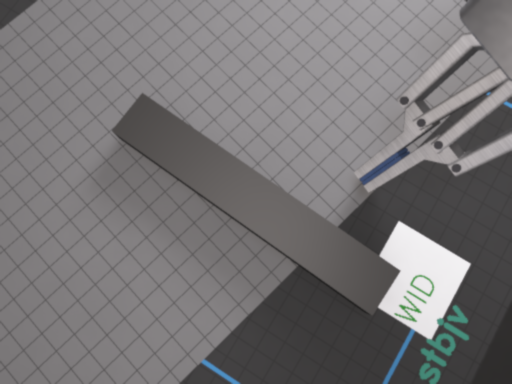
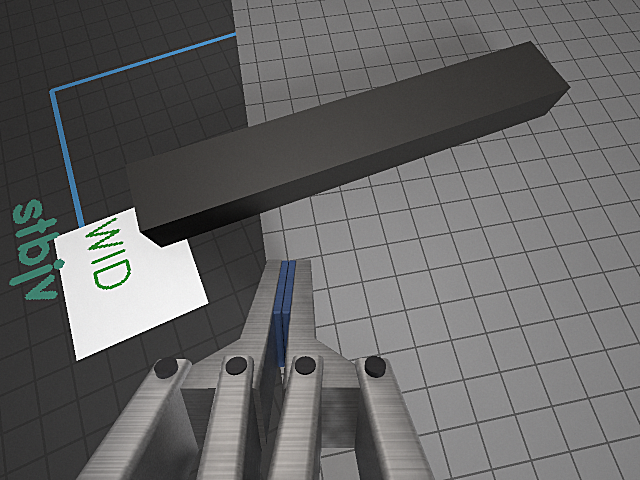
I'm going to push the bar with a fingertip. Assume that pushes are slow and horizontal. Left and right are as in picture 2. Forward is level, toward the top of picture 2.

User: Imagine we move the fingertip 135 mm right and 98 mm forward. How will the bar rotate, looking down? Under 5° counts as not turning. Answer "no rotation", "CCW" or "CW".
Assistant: no rotation

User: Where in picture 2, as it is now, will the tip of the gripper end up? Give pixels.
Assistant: [580, 83]
